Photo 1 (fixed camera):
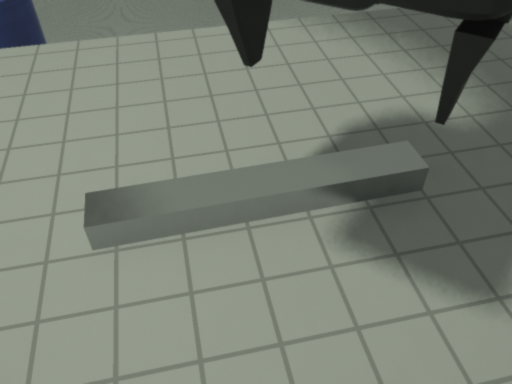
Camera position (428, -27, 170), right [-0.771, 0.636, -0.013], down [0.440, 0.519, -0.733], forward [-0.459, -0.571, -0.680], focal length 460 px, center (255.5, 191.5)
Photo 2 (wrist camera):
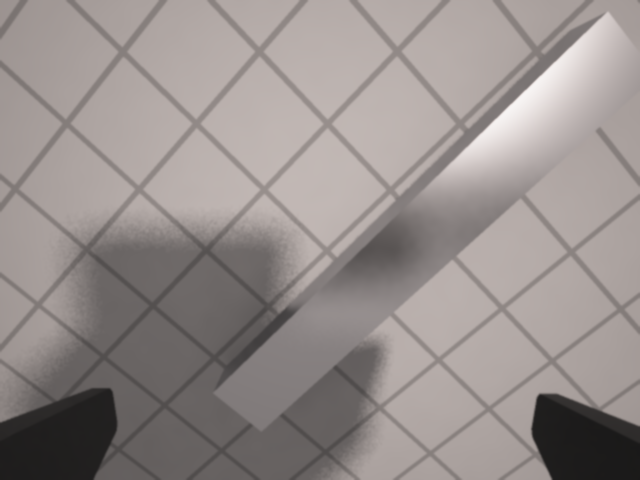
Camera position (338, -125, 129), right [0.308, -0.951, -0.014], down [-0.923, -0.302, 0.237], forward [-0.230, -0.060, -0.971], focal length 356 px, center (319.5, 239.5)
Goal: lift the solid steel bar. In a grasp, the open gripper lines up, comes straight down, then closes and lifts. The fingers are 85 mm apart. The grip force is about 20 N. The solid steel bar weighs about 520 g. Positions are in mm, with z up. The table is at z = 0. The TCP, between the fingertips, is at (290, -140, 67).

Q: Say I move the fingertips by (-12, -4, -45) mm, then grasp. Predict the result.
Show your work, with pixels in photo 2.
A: Open fingertips: (198, 347) and (452, 350)
Their height above the table: 22 mm
Way in: clear.
Between the pads: nothing. They close 6 mm short of it.
Answer: The fingers miss it, and close on air.

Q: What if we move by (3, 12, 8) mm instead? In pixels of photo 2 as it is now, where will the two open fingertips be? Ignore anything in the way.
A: (24, 406) and (501, 412)

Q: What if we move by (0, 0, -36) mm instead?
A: (183, 325) and (465, 328)

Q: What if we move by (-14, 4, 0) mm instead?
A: (82, 456) and (484, 462)

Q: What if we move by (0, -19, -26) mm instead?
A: (236, 361) and (543, 365)

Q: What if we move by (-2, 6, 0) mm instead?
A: (86, 407) and (504, 413)

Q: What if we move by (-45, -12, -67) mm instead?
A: (215, 391) and (419, 394)
